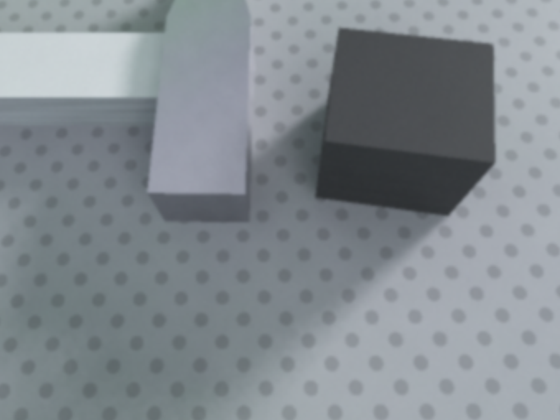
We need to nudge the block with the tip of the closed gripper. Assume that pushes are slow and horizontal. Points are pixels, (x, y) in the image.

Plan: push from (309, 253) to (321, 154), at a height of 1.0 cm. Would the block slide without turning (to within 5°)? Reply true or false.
false
